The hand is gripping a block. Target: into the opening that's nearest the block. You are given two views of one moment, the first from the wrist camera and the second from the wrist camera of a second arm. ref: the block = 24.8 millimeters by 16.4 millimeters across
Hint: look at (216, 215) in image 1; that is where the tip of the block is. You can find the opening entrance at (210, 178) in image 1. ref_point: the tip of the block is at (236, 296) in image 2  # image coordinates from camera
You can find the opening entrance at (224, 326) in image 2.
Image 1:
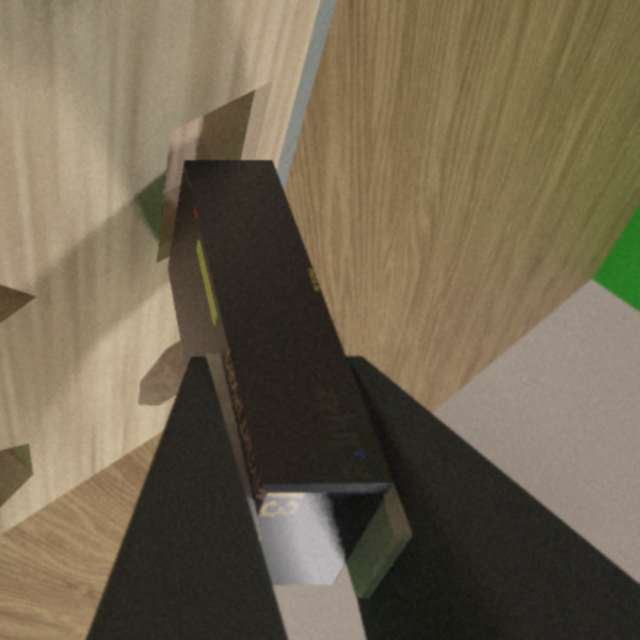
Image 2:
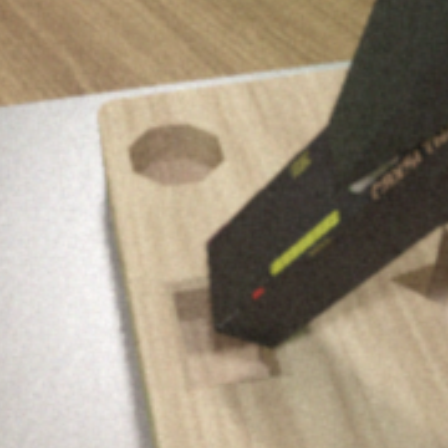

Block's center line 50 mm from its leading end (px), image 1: (265, 403)
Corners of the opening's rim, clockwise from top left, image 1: (177, 137), (262, 94), (237, 212), (164, 252)
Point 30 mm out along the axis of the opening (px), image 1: (318, 269)
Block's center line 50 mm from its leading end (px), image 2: (390, 165)
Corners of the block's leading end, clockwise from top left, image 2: (206, 247), (256, 265), (268, 347), (214, 331)
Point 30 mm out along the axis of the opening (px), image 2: (227, 236)
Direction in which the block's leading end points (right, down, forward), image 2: [-0.52, 0.54, 0.66]
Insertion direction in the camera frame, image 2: [0.05, 0.69, 0.72]
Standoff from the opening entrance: 6.3 mm
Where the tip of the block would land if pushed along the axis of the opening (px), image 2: (235, 313)
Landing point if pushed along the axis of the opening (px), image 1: (195, 197)

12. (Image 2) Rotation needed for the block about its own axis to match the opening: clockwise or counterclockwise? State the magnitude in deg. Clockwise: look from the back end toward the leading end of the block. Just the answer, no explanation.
Counterclockwise, 5.5°

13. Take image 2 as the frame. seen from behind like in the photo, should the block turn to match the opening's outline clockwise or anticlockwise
anticlockwise

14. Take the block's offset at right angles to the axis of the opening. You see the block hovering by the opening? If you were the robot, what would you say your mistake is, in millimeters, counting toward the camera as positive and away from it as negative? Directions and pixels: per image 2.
-3.8 mm

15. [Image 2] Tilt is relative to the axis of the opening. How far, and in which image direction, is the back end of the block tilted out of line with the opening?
34.1° to the right

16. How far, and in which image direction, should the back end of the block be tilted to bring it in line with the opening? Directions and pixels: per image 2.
34.1° to the left

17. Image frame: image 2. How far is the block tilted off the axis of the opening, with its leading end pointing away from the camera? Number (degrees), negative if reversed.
0.7

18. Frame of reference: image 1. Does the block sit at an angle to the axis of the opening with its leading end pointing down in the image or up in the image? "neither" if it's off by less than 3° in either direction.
Up

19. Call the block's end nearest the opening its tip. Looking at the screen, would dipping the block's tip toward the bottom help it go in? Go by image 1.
Yes
